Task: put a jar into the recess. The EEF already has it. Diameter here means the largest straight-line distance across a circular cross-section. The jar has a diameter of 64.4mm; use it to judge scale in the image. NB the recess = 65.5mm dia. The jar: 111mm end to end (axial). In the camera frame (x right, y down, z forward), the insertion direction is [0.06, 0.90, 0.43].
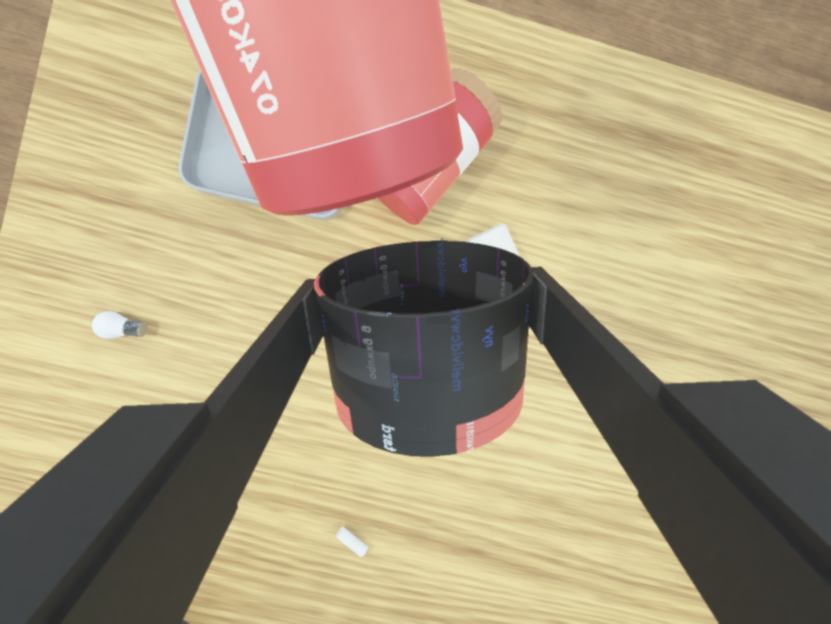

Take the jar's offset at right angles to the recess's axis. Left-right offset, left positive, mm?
16.4 mm

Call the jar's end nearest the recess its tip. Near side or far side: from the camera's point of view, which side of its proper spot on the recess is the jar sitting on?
Far side

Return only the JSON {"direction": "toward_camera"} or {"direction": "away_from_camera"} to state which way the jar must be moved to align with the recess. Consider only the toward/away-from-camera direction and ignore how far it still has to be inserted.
{"direction": "toward_camera"}

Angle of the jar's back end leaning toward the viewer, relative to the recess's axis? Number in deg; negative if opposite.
+4.5
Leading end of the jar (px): (362, 178)
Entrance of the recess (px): (421, 269)
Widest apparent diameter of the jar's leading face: 196 px
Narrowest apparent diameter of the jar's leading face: 37 px
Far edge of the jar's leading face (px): (365, 162)
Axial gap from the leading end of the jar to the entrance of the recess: 27.3 mm
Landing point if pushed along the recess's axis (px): (371, 262)
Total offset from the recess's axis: 19.8 mm
